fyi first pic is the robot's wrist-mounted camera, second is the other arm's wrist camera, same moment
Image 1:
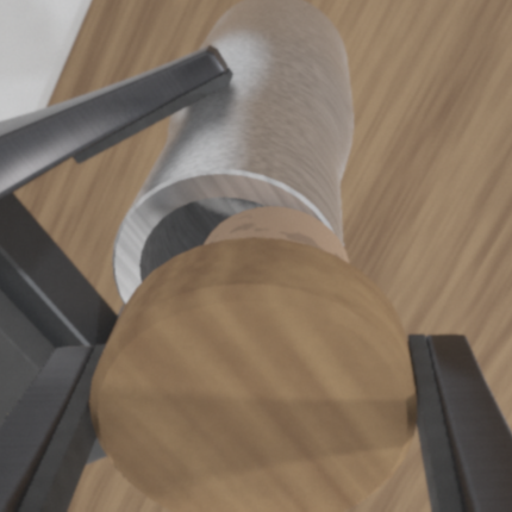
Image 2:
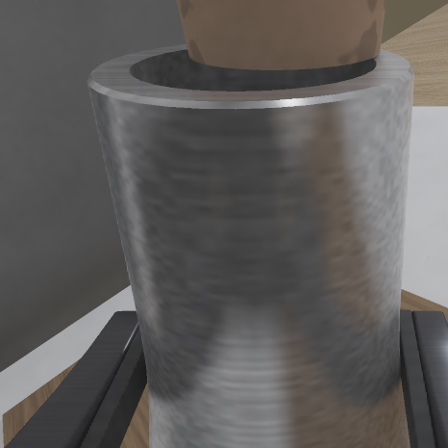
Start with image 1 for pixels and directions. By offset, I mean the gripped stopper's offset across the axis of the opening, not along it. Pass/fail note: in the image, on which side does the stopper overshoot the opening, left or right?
Right
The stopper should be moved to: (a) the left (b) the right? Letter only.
a
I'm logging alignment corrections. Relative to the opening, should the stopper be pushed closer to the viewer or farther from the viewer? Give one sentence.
It should be pushed farther from the viewer.
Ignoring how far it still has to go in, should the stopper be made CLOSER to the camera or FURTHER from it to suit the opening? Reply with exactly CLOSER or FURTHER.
FURTHER
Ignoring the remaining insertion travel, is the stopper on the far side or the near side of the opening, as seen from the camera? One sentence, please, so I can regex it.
It is on the near side.
